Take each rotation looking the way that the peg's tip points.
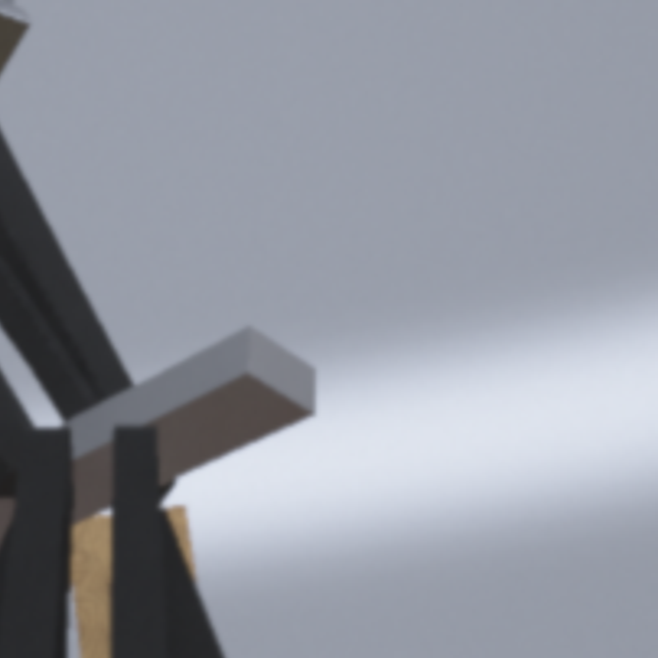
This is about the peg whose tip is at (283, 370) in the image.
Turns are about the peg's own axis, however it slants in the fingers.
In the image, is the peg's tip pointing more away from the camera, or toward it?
Toward
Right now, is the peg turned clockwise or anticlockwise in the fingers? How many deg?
Anticlockwise, 21°
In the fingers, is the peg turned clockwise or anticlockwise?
Anticlockwise
